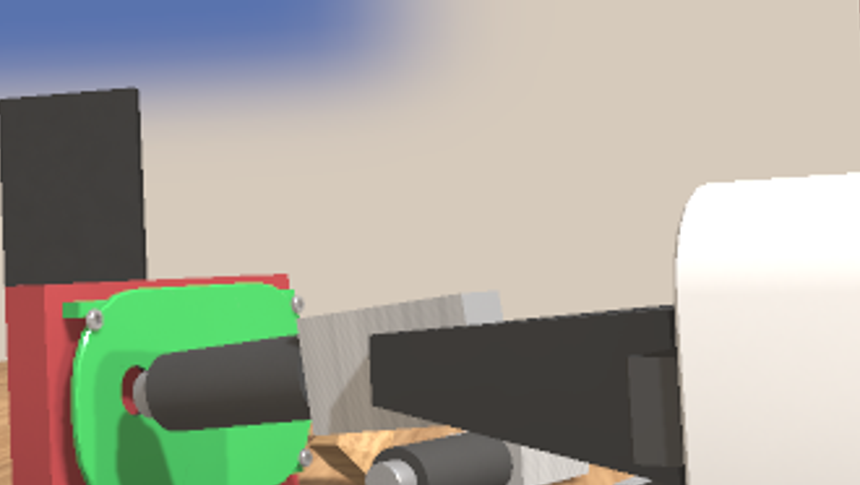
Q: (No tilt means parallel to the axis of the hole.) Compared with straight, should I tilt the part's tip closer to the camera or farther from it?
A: Closer to the camera.
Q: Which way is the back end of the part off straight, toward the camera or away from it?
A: Toward the camera, by 5°.
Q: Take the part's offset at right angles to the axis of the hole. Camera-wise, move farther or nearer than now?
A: Farther
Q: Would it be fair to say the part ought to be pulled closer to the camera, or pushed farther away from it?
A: pushed
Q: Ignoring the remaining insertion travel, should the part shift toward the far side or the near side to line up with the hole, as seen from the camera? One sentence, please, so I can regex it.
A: It should shift toward the far side.
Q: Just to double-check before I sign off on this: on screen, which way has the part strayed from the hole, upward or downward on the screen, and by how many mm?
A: Downward, 0.8 mm
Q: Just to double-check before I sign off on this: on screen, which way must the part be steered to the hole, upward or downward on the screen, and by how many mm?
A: Upward, 0.8 mm
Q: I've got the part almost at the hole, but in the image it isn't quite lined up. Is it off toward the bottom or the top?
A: bottom
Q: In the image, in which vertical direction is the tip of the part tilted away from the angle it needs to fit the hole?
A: Down
